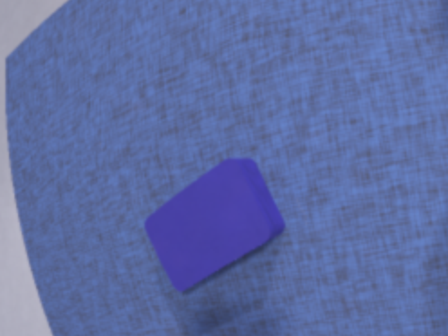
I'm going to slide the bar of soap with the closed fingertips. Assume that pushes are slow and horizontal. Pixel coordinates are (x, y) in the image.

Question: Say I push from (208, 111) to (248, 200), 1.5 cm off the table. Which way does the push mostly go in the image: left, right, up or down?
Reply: down

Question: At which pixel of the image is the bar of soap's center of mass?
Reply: (211, 225)

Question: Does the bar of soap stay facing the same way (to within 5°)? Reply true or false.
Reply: false
